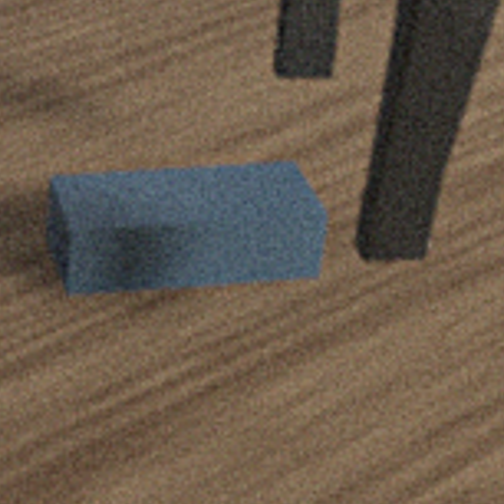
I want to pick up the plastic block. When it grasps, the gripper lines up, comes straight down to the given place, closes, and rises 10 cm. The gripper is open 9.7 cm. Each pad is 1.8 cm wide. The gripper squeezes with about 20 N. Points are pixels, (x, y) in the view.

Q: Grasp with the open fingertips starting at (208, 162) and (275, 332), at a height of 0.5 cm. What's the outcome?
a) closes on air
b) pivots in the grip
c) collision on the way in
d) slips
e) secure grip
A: e
